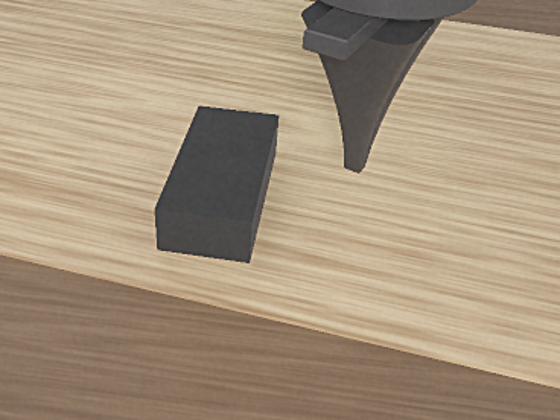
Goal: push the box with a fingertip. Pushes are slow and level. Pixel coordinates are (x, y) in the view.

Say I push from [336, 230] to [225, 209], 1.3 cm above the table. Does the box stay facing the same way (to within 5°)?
No.
